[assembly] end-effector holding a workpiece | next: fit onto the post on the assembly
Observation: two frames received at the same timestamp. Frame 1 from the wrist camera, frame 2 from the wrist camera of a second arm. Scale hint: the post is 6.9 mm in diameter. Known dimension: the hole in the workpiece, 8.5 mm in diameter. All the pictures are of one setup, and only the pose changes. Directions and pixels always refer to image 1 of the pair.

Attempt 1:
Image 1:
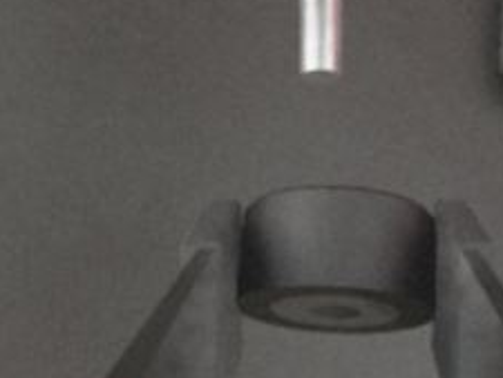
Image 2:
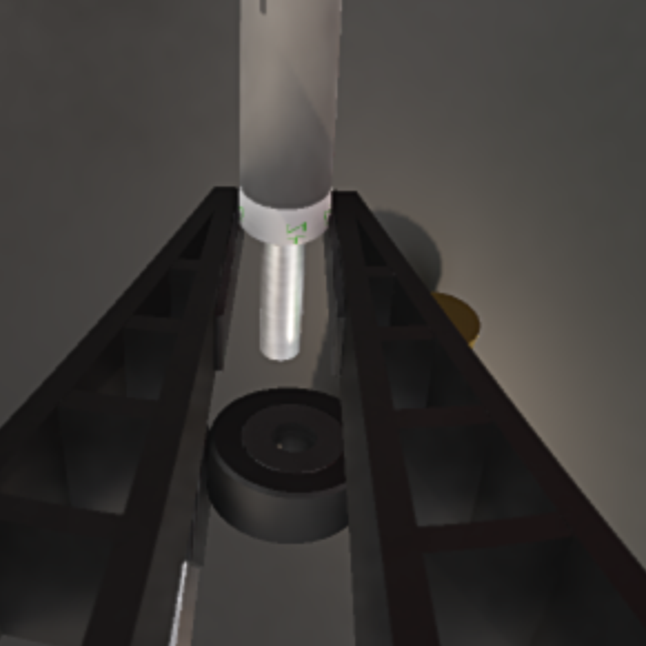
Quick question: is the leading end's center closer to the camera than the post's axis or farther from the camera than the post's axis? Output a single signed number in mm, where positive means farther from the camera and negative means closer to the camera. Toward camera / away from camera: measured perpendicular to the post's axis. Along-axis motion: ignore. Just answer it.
-1.2
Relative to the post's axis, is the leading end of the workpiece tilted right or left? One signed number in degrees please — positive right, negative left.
2.9
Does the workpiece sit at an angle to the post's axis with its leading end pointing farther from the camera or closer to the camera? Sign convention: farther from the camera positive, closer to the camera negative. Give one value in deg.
7.0
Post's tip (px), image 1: [320, 75]
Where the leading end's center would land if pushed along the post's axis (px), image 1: [339, 73]

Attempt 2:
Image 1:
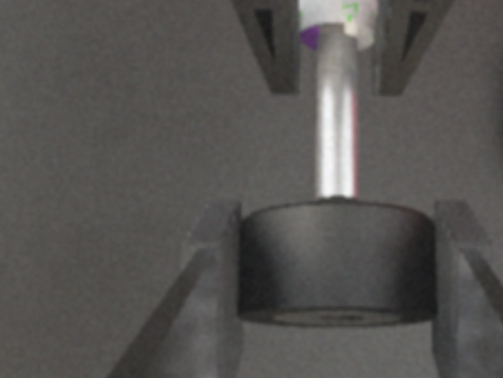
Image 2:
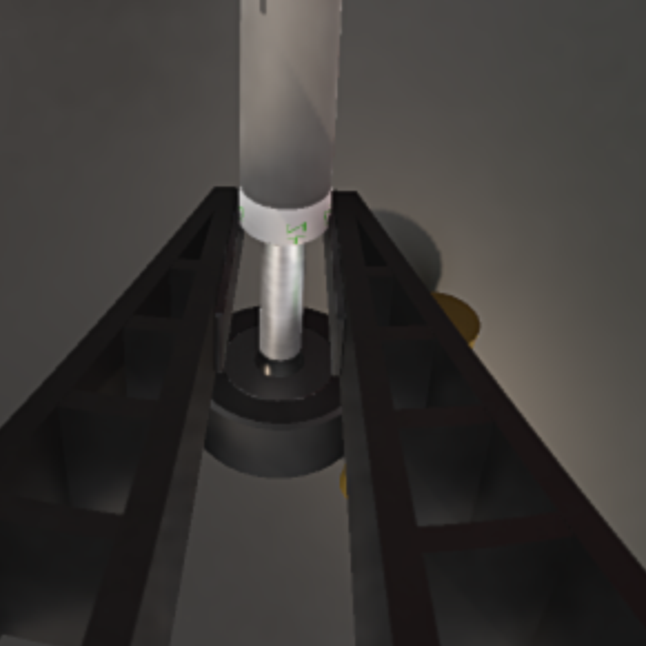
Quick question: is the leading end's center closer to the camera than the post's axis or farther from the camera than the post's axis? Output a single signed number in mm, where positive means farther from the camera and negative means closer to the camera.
0.0
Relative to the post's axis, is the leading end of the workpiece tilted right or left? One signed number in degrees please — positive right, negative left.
0.0
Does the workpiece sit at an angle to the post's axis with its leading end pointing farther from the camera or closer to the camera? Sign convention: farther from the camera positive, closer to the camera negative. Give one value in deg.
0.0
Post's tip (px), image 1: [337, 199]
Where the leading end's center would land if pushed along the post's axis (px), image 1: [337, 199]

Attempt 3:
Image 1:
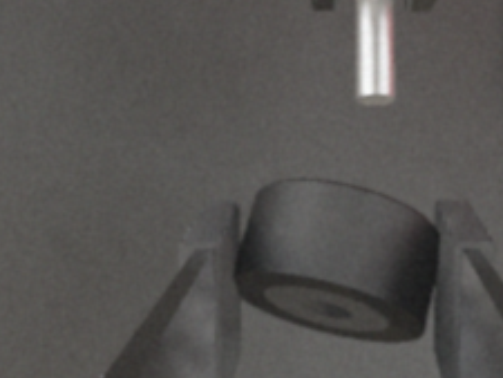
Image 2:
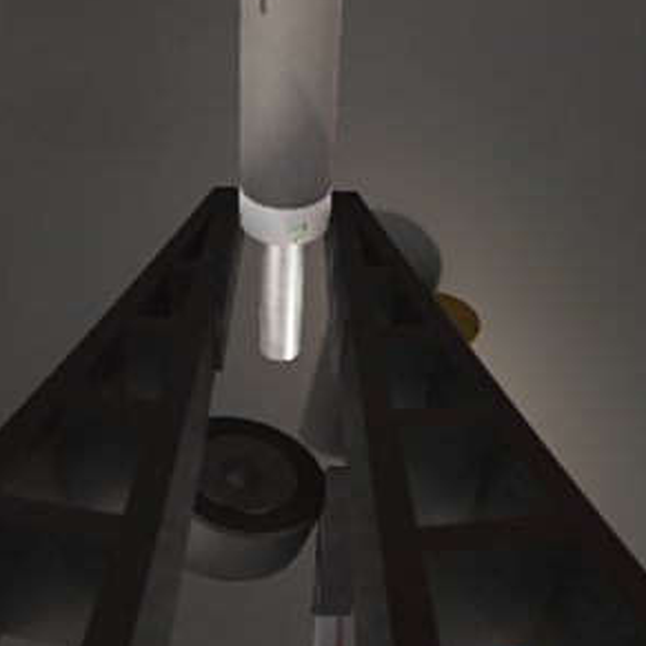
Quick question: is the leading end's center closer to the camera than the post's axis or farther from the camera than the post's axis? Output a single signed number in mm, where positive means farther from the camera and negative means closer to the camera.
-11.1
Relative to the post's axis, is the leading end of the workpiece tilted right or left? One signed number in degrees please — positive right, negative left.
13.6
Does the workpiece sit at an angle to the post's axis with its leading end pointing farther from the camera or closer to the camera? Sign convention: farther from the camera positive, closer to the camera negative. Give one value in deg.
8.9
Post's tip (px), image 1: [375, 99]
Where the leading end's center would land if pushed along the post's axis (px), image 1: [348, 79]

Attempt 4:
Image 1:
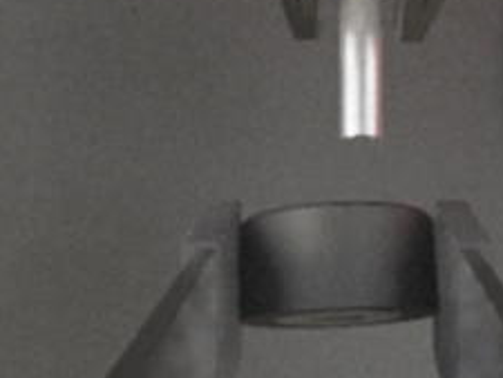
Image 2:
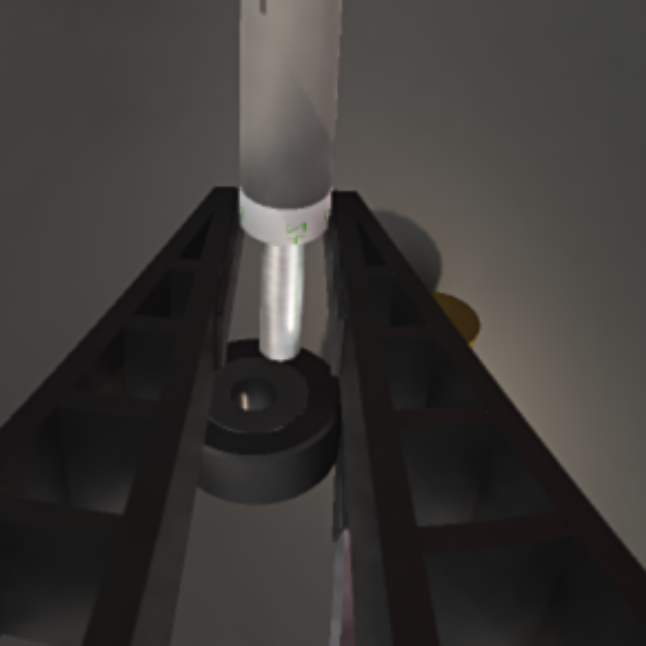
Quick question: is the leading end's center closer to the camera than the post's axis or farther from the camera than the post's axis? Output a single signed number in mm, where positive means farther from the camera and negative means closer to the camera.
0.1
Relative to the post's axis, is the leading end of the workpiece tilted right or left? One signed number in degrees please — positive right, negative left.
-2.8
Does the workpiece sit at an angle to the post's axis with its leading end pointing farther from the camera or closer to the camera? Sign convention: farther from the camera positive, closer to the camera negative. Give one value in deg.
0.1
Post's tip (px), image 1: [361, 140]
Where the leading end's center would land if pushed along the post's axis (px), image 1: [335, 140]

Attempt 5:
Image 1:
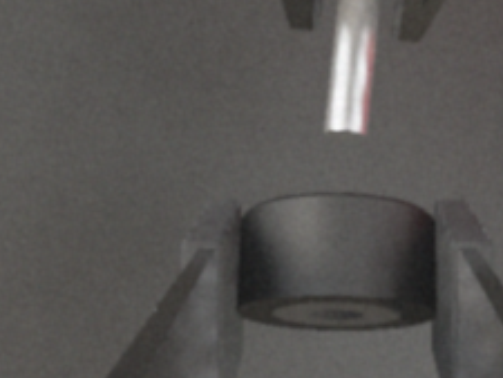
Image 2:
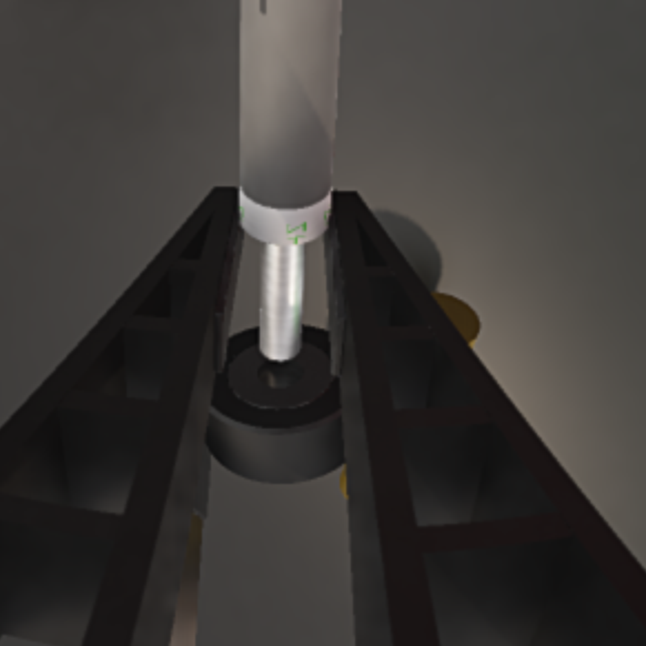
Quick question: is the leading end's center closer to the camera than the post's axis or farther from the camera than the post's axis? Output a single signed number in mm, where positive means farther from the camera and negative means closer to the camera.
5.2
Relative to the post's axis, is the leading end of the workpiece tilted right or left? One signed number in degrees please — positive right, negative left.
-4.7
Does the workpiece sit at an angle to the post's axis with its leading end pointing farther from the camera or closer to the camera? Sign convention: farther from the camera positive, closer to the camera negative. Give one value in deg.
4.0
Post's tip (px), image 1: [345, 135]
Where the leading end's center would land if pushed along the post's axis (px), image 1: [345, 144]

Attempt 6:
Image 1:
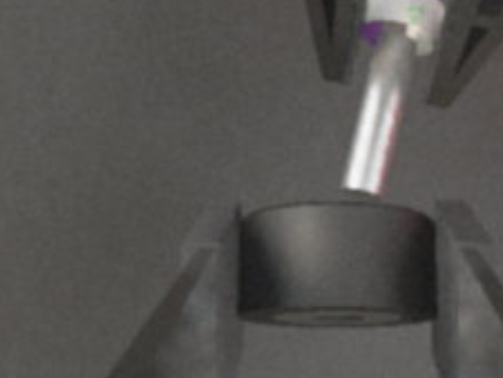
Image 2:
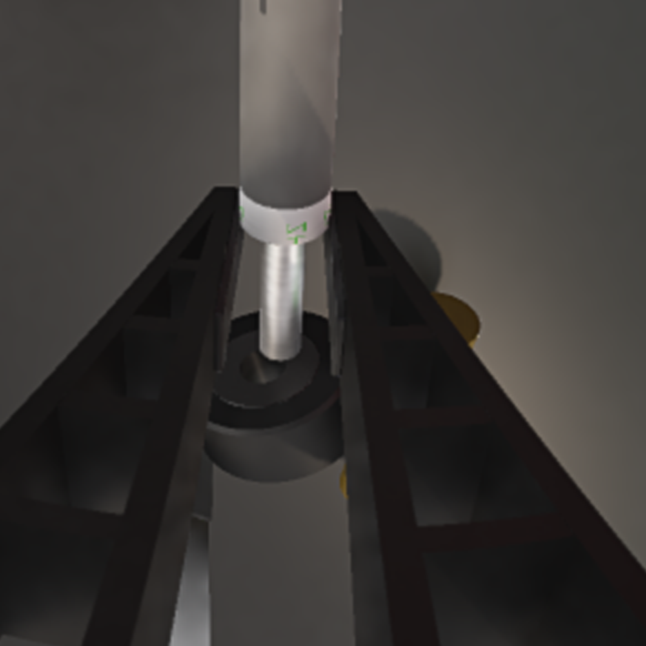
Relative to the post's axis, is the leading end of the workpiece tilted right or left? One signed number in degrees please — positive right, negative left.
-13.4
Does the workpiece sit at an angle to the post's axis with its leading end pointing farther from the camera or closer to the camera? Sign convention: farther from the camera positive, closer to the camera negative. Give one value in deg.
-0.3
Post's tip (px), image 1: [361, 194]
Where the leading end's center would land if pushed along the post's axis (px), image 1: [345, 190]
